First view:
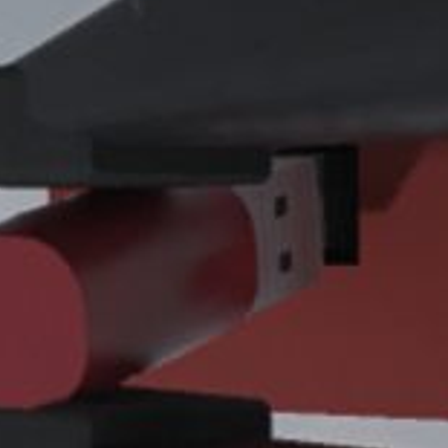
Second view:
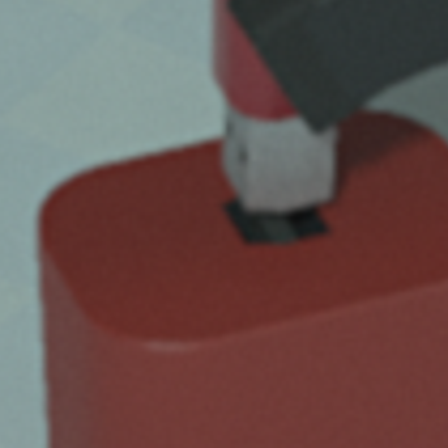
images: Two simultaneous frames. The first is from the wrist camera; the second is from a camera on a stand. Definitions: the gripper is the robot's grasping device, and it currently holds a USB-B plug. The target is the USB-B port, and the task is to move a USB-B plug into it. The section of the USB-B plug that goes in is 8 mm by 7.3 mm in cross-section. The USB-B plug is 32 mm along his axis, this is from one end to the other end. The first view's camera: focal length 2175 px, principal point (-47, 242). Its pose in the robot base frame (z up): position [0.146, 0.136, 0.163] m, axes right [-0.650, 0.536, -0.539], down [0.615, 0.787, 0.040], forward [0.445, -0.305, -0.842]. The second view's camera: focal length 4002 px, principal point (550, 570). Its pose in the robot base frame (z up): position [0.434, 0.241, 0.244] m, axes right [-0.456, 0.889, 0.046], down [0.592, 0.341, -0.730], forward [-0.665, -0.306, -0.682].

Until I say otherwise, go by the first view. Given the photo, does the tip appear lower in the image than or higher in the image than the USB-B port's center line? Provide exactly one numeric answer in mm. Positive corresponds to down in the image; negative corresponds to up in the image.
1
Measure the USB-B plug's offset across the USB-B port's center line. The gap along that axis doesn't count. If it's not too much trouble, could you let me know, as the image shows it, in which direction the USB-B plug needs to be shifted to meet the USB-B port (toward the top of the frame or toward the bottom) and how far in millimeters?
Toward the top of the frame, 1 mm
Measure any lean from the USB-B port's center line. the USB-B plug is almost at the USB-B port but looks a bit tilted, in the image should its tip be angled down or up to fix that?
its tip should be angled down.
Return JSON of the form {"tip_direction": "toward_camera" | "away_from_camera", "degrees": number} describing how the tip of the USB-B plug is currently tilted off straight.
{"tip_direction": "toward_camera", "degrees": 2}
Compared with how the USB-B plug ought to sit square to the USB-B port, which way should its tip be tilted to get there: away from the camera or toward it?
Away from the camera
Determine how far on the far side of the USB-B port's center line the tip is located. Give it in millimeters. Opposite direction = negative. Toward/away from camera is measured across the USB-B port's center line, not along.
0
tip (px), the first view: (269, 218)
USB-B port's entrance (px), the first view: (304, 201)
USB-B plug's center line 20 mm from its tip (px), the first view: (118, 278)
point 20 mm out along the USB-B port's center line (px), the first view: (168, 209)
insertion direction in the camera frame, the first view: [0.54, -0.04, 0.84]
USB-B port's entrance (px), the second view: (273, 215)
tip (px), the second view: (274, 179)
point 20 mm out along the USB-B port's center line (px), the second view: (273, 28)
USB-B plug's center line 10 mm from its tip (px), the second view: (277, 97)
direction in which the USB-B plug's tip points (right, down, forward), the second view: [-0.08, 0.62, 0.78]
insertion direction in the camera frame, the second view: [-0.05, 0.73, 0.68]
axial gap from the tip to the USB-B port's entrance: 5 mm
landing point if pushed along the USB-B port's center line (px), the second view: (274, 222)
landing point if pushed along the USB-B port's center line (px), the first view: (299, 216)
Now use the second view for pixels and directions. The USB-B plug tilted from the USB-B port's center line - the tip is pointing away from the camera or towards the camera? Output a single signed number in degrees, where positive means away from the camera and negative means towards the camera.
8
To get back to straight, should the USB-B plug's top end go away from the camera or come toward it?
Away
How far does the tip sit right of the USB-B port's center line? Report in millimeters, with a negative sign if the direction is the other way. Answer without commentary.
0
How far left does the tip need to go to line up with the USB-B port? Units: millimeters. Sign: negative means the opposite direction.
0
